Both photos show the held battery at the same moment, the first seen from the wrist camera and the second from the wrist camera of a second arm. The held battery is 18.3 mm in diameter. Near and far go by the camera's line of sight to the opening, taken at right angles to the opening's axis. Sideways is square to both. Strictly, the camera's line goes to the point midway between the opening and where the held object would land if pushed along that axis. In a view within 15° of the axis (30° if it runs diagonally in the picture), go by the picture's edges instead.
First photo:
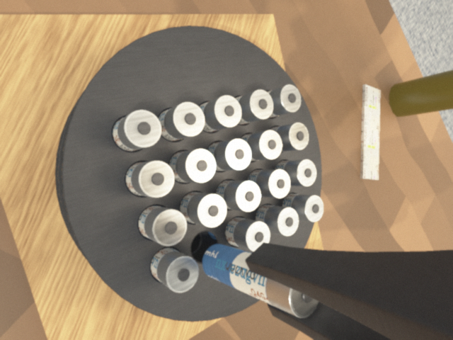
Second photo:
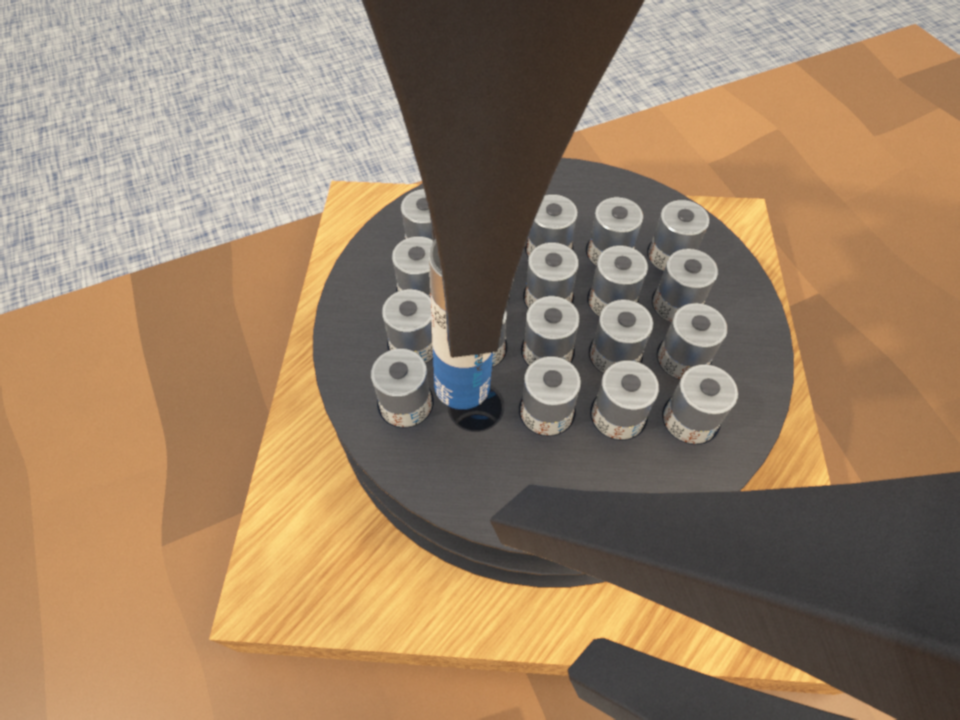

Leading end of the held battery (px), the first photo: [216, 260]
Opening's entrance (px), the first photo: [205, 247]
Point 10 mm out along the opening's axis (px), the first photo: [213, 250]
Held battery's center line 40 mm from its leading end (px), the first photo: [263, 277]
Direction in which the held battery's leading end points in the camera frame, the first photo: [-0.58, 0.05, 0.81]
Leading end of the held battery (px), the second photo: [462, 385]
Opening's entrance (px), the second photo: [476, 406]
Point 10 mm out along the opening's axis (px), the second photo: [475, 392]
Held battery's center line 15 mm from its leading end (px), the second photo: [462, 361]
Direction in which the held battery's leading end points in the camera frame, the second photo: [-0.04, 0.53, 0.85]
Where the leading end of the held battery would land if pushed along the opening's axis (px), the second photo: [463, 411]
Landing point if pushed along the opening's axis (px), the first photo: [200, 253]

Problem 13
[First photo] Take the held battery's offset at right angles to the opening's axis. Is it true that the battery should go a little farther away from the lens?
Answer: Yes

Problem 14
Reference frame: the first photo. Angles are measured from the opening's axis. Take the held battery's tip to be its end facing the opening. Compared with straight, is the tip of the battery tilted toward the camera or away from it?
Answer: The tip is tilted 2° toward the camera.

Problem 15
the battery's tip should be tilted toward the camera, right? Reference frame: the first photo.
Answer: no

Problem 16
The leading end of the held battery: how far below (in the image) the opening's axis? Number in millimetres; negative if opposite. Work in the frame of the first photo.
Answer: 4.7
